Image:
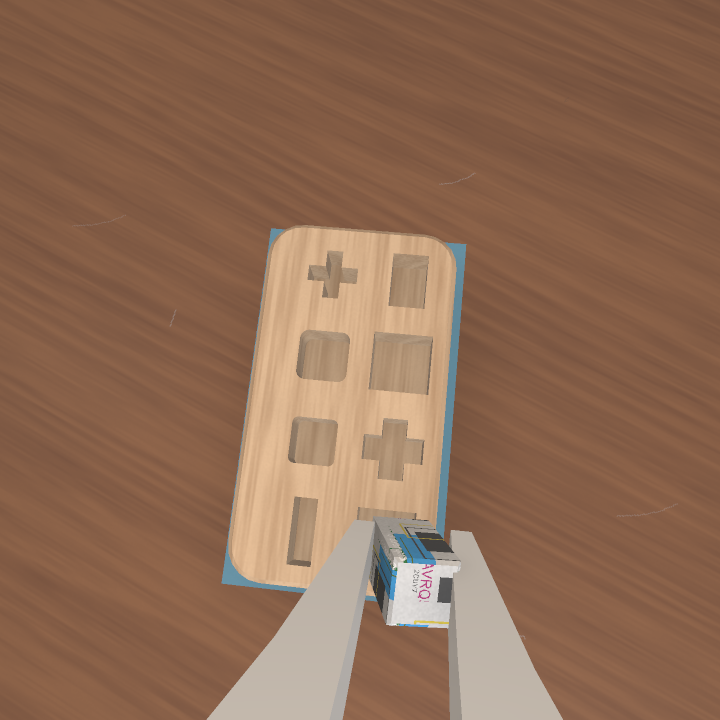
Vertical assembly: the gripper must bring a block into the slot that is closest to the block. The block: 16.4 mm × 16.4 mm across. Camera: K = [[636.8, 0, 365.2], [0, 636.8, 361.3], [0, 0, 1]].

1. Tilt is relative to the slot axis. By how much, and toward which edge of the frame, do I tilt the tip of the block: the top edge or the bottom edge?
14° toward the bottom edge
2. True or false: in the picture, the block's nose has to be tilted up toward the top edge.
False
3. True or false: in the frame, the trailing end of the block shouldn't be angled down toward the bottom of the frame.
True
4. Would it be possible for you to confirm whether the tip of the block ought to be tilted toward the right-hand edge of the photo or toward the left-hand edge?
It ought to be tilted toward the right-hand edge.
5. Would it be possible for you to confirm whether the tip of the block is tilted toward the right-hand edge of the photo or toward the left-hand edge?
It is tilted toward the left-hand edge.
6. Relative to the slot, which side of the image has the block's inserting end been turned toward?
Left
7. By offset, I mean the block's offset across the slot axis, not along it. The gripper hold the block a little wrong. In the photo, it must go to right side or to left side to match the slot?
Left side
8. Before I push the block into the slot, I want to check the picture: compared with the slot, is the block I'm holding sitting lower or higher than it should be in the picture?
lower
